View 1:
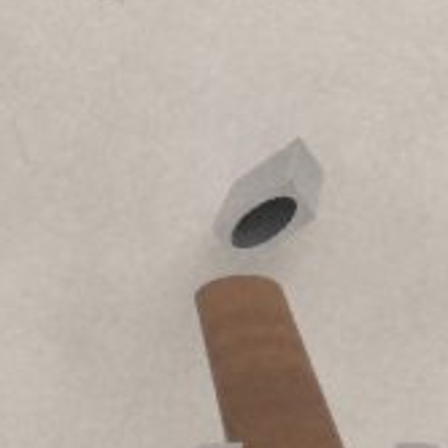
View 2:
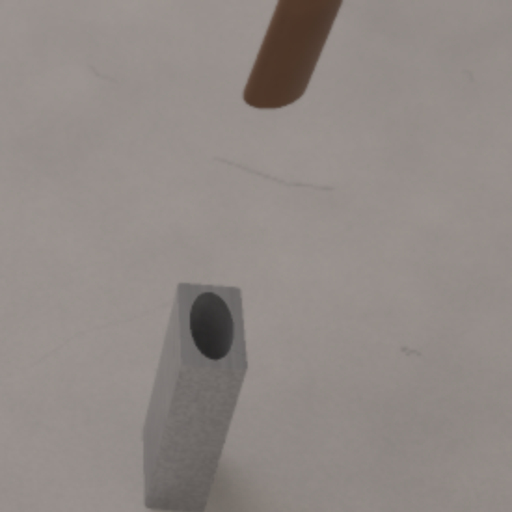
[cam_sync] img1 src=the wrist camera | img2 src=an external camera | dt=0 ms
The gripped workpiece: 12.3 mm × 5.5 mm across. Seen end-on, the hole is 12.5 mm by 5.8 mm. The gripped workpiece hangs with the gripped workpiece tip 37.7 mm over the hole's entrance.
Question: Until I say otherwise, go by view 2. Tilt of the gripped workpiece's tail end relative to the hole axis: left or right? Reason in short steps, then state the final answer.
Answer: Leading end at (275, 90)
10 mm back along its center line: (307, 9)
If it were straight, that would be at (295, 14)
The difference has a component of 10.3 px right
At about 9.41 px/mm, that's 10.3 / 9.41 = 1.1 mm
Its tail end leans asin(1.1 / 10) = 6° that way, so its leading end points left
Final answer: right

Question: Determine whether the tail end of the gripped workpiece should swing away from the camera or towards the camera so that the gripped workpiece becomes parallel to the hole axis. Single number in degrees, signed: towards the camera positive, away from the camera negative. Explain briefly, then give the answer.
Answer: If it were straight, the gripped workpiece would be seen about 55° from end-on
It's seen about 65° from end-on
Its tail end leans 65 - 55 = 10° away from the camera, so its leading end points towards the camera
Final answer: 10

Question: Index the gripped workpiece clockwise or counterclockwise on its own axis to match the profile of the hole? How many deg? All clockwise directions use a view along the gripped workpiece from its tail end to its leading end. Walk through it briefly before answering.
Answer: Across its leading end, its midline runs from (254, 79) to (296, 100)
Matched to the hole, that would run from (251, 85) to (298, 94)
So it's rolled about 35° clockwise
Final answer: 35 degrees counterclockwise

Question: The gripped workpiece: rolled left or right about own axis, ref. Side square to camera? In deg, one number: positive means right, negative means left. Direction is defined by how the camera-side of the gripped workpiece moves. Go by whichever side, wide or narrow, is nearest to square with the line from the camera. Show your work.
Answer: Across its leading end, its midline runs from (254, 79) to (296, 100)
Square to the camera, that would run from (252, 81) to (298, 98)
So it's rolled about 18° left
Final answer: -18
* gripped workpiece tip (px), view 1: (238, 294)
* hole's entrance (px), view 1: (263, 222)
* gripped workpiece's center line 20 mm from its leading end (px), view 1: (255, 348)
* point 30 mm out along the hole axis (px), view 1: (244, 277)
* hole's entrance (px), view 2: (211, 325)
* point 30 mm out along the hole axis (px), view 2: (260, 143)
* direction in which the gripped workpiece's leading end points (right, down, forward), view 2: [-0.19, 0.73, 0.65]
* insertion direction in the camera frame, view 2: [-0.03, 0.65, 0.76]
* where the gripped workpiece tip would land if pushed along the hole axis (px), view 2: (211, 325)
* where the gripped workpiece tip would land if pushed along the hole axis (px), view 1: (263, 222)
